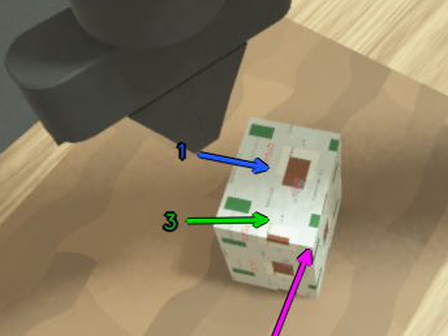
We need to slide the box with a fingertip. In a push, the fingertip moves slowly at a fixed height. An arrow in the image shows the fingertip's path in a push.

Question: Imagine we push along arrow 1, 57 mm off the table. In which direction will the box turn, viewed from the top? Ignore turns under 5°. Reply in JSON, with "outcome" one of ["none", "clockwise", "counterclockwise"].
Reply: {"outcome": "clockwise"}

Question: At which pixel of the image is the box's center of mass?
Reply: (284, 210)

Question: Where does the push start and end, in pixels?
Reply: From (200, 154) to (265, 167)
